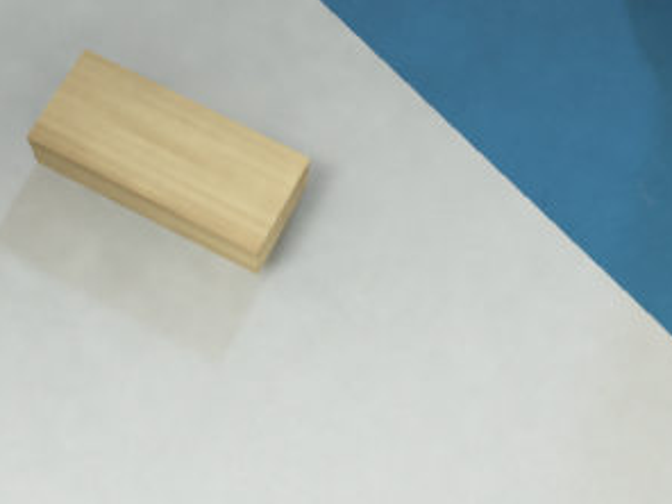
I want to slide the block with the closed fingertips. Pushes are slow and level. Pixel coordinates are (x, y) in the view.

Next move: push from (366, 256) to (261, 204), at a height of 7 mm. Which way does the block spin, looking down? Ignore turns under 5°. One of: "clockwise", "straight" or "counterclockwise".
straight
